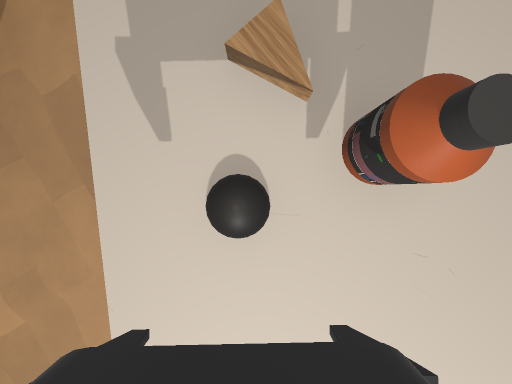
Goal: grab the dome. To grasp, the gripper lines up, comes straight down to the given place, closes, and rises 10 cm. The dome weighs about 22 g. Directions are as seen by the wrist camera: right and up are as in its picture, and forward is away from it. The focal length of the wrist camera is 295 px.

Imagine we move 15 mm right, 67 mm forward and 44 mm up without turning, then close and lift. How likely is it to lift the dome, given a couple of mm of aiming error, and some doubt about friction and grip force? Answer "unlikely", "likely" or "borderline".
unlikely
